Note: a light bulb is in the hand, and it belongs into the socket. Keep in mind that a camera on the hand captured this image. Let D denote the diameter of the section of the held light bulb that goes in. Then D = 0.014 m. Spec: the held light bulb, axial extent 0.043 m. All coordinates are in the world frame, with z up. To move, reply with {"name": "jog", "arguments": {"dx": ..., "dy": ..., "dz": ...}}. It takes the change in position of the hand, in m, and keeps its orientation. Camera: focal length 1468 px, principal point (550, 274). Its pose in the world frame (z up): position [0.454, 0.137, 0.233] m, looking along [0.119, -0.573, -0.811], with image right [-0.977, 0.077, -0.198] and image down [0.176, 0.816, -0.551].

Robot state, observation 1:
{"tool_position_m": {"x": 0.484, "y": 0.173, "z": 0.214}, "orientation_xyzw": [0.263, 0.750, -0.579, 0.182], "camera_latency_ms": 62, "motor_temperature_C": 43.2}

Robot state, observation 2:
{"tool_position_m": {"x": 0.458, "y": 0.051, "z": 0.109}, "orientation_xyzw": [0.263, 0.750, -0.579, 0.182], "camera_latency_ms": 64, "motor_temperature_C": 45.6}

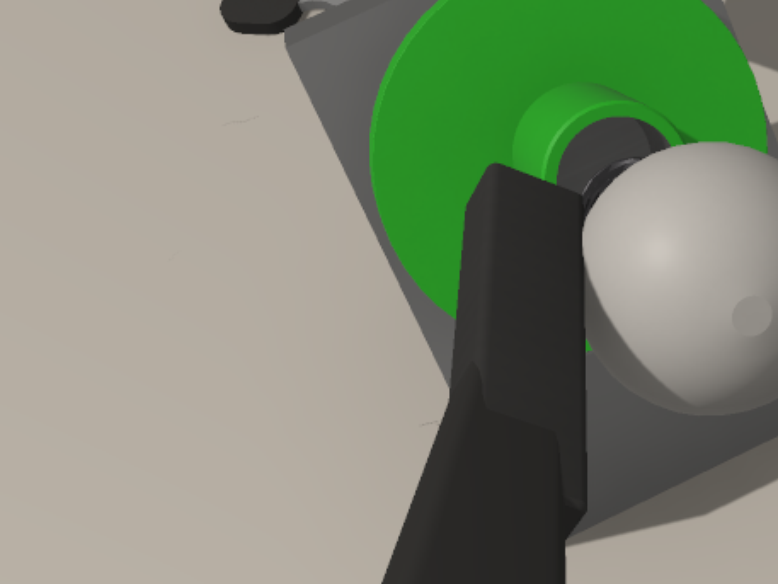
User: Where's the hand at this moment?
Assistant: {"x": 0.458, "y": 0.051, "z": 0.109}
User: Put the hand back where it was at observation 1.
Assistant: {"name": "jog", "arguments": {"dx": 0.026, "dy": 0.122, "dz": 0.105}}
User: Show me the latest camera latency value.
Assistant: 64 ms
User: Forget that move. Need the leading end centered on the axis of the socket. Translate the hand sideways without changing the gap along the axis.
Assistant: {"name": "jog", "arguments": {"dx": -0.001, "dy": -0.002, "dz": 0.002}}
